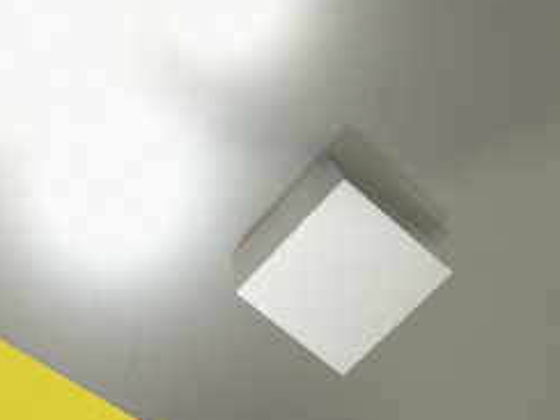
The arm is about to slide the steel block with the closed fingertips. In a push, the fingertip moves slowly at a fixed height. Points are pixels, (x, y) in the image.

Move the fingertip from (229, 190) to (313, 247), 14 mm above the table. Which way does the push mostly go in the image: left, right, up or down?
right

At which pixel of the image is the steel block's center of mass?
(335, 264)

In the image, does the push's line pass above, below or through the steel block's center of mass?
Through it

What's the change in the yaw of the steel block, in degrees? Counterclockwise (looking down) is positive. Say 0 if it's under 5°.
0
